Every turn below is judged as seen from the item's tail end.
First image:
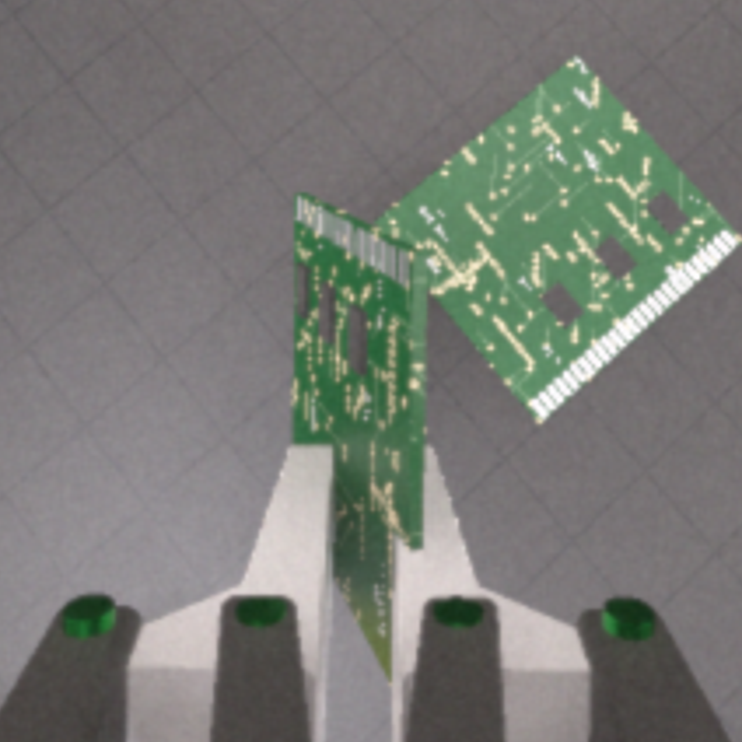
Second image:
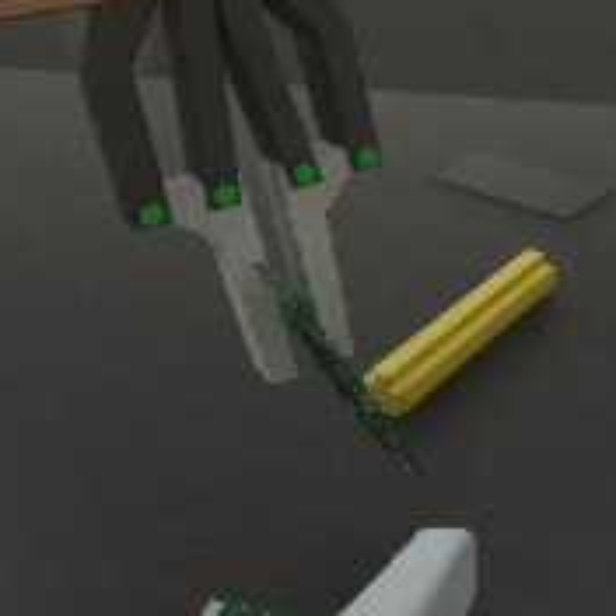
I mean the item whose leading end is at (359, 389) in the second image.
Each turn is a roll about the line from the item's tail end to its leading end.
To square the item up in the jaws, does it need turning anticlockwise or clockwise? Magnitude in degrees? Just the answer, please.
anticlockwise, 17°
